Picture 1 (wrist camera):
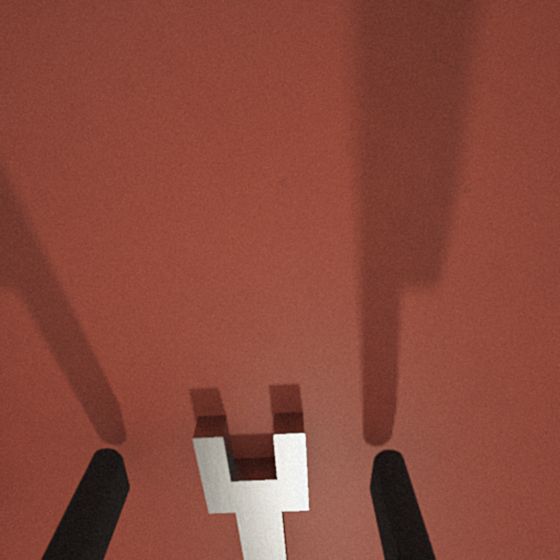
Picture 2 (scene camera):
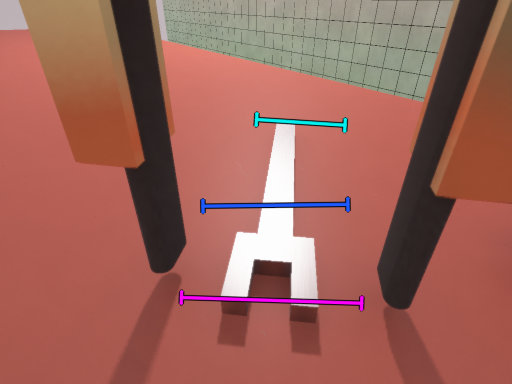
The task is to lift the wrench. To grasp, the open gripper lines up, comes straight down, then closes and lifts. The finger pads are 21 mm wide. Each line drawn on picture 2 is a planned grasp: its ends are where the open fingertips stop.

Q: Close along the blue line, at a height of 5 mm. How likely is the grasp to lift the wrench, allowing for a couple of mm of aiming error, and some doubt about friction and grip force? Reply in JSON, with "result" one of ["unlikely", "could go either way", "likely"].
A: {"result": "likely"}
